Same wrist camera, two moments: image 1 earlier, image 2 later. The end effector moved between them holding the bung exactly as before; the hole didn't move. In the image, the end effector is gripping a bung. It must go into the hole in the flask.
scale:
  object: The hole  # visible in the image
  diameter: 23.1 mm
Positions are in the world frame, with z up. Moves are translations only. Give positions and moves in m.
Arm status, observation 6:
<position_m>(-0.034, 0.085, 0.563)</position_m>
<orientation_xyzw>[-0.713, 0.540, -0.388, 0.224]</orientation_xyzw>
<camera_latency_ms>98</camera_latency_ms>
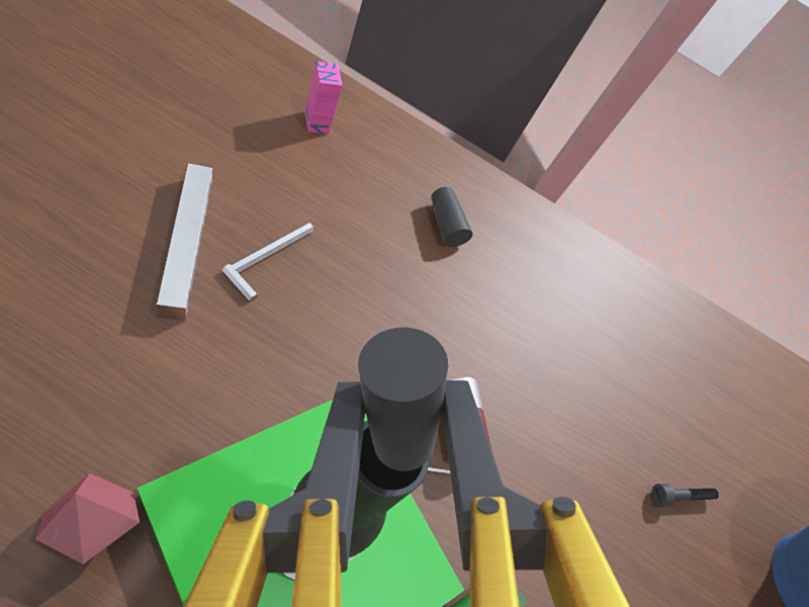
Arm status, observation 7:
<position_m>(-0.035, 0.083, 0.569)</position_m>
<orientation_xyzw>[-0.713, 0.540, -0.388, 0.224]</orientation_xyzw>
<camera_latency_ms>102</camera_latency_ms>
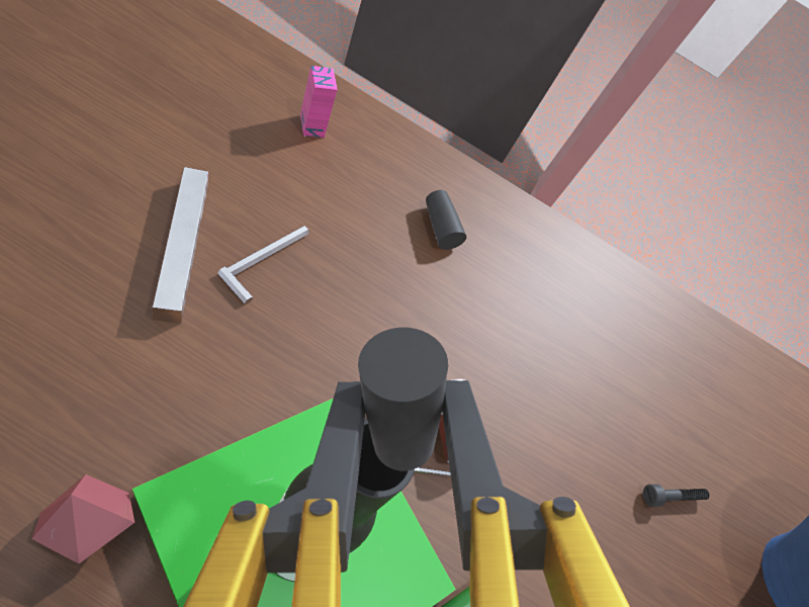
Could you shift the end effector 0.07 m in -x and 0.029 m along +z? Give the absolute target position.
(-0.105, 0.083, 0.598)
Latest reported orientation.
[-0.713, 0.540, -0.388, 0.224]
